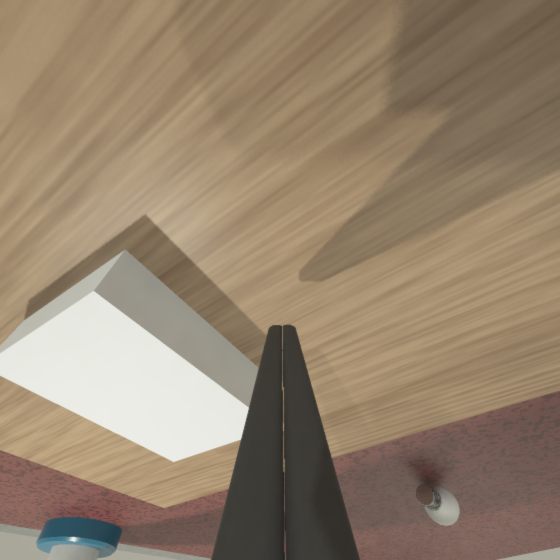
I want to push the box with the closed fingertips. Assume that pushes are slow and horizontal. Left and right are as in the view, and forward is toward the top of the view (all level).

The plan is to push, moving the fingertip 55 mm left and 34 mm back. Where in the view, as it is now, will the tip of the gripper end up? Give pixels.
[172, 376]

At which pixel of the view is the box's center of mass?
[154, 376]

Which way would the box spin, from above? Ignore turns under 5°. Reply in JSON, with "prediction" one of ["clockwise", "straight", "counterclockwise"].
{"prediction": "straight"}
